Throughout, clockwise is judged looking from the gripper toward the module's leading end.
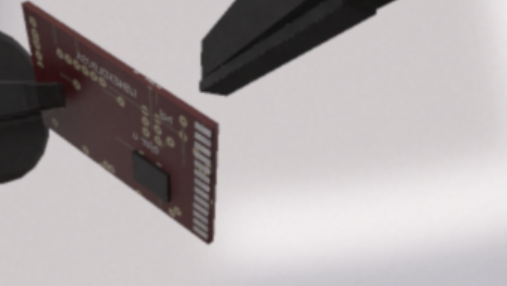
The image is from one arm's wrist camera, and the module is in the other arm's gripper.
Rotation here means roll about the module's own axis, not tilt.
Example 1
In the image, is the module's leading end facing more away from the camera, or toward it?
Toward

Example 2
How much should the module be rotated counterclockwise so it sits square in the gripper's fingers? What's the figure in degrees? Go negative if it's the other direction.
18

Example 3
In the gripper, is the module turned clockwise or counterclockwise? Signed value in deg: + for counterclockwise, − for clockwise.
-18
